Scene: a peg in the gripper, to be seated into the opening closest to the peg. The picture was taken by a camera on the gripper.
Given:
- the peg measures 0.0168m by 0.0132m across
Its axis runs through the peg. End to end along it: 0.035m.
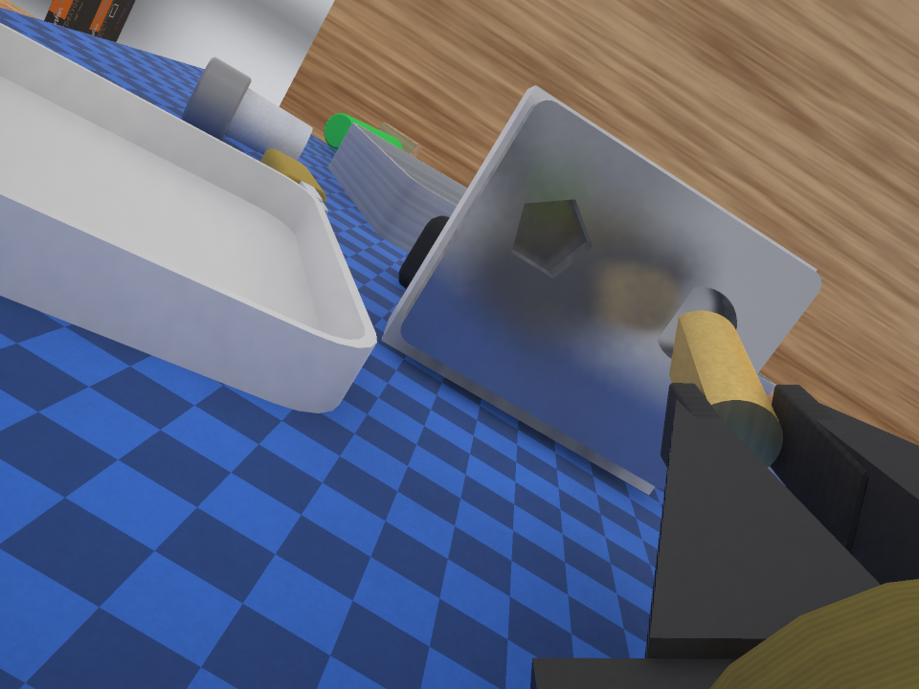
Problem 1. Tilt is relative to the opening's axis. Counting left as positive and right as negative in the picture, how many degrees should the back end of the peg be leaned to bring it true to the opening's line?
-6°

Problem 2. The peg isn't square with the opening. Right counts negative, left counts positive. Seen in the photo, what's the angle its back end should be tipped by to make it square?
-6°

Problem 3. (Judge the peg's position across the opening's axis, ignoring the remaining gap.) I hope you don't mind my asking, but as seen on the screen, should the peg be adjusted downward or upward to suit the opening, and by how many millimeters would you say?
Downward, 1.2 mm

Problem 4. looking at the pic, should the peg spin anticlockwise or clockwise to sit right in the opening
clockwise

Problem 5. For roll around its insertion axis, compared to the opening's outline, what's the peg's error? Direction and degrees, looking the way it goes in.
Counterclockwise 30°

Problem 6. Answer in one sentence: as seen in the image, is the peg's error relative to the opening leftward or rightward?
Its error is leftward.

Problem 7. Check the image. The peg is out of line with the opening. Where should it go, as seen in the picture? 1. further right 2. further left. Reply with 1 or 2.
1

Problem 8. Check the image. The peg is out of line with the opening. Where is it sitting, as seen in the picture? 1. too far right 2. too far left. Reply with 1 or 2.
2

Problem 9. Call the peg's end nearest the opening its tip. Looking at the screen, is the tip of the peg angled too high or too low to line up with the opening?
Too high
